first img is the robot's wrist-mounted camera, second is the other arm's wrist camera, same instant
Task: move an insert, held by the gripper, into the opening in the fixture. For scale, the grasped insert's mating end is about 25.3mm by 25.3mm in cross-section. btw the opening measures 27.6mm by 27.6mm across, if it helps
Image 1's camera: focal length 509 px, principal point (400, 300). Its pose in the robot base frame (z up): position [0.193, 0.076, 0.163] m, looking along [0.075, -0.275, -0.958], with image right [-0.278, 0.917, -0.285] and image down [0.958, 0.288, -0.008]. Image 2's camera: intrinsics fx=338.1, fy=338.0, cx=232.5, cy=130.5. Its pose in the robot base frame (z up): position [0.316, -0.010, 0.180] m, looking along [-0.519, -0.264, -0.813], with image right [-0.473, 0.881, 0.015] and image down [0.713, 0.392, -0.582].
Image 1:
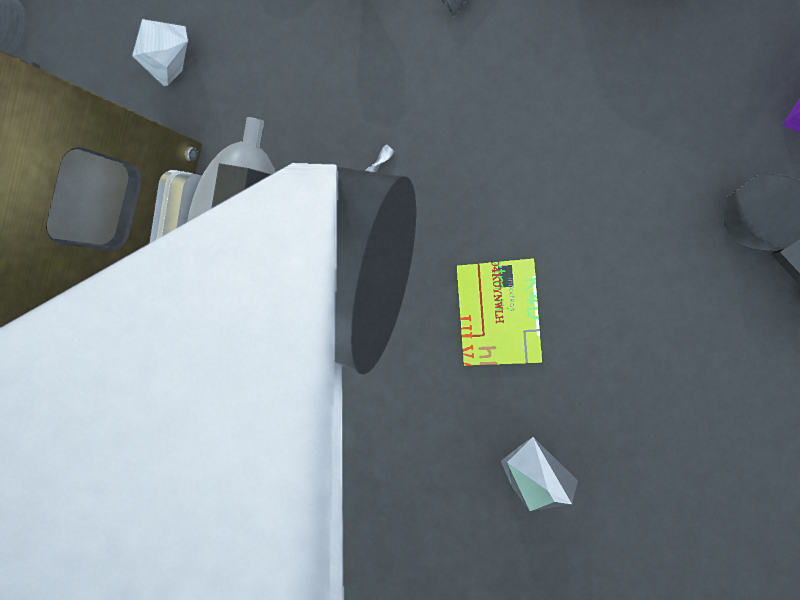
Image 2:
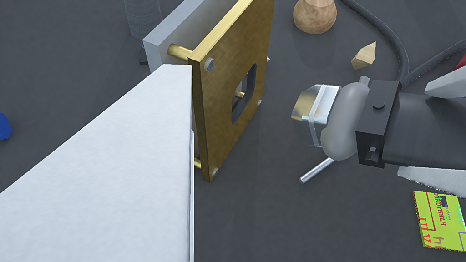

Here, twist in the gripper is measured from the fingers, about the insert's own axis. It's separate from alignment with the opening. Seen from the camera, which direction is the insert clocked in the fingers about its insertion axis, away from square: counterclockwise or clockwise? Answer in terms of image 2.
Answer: clockwise

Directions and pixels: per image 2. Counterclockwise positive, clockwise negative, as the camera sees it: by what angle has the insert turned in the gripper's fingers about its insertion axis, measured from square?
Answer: -24°

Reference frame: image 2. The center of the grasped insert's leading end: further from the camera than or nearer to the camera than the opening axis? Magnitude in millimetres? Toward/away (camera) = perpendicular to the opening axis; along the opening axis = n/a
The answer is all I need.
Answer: 2 mm further

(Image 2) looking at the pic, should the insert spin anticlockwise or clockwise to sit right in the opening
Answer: clockwise

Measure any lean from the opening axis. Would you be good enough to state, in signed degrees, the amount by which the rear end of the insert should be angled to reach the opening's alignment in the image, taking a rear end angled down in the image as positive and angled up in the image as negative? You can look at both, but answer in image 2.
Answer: +14°

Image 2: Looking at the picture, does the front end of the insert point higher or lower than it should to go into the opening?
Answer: lower

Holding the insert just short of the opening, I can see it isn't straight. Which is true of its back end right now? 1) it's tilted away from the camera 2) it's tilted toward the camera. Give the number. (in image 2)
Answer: 2

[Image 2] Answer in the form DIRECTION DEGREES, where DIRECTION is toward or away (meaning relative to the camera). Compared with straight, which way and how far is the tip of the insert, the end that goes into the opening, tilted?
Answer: away 15
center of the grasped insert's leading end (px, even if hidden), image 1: (184, 218)
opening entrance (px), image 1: (97, 202)
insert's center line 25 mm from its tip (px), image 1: (233, 232)
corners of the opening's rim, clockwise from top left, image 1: (67, 145), (142, 169), (123, 249), (45, 240)
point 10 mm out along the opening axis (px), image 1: (122, 210)
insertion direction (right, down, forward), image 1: [-0.92, -0.29, 0.28]
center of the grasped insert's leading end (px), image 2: (299, 113)
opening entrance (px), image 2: (244, 94)
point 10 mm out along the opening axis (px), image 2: (260, 101)
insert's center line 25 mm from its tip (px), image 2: (347, 119)
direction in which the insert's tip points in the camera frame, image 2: [-0.84, -0.15, 0.52]
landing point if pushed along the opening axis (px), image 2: (246, 91)
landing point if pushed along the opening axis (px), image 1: (101, 192)

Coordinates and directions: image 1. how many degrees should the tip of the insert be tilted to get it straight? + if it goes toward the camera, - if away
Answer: +20°

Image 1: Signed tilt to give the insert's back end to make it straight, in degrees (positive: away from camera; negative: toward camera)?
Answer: +20°

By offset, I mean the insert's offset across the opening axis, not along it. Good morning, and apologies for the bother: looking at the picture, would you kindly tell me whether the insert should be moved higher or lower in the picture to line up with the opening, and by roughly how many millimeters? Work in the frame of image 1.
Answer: Lower, by 3 mm
